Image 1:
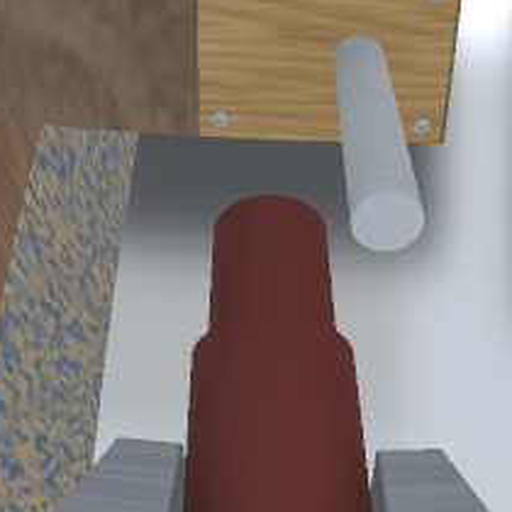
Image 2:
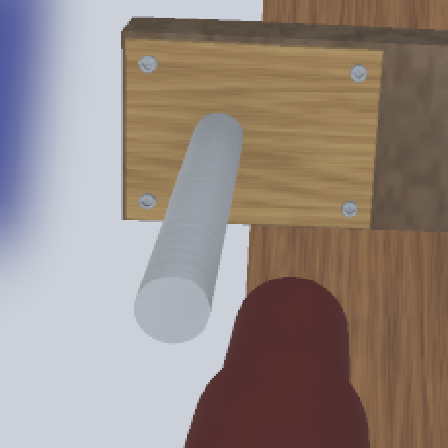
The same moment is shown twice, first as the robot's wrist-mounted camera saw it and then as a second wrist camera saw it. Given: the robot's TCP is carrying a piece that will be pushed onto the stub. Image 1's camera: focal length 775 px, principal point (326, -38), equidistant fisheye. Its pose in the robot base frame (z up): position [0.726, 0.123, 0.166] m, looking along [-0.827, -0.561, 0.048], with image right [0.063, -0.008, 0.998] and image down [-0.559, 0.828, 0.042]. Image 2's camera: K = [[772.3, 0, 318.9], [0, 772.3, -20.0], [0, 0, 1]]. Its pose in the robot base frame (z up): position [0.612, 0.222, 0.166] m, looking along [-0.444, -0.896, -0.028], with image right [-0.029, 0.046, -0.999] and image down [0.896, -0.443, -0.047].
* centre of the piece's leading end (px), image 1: (270, 233)
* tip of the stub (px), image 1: (387, 222)
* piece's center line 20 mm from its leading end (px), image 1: (272, 337)
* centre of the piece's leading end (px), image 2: (291, 331)
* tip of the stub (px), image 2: (172, 310)
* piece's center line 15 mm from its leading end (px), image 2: (284, 389)
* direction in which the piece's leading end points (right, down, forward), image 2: [0.02, -0.06, 1.00]
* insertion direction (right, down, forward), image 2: [-0.02, -0.22, 0.98]
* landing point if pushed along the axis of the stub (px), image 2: (291, 315)
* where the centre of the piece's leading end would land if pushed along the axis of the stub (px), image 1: (270, 219)

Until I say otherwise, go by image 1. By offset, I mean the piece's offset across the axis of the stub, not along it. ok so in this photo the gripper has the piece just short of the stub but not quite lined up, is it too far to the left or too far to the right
too far to the left

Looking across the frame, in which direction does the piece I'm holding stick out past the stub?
To the left.

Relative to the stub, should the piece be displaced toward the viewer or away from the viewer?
Away from the viewer

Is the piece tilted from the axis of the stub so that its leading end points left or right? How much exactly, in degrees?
1 degree left

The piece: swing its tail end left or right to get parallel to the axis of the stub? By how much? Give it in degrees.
1 degree left

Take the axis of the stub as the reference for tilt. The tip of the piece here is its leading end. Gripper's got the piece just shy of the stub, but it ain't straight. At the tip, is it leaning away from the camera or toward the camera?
Toward

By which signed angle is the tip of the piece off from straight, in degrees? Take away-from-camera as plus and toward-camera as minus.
-9°

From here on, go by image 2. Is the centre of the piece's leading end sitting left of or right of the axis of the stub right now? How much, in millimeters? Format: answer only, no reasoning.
18.5 mm right

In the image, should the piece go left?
Yes
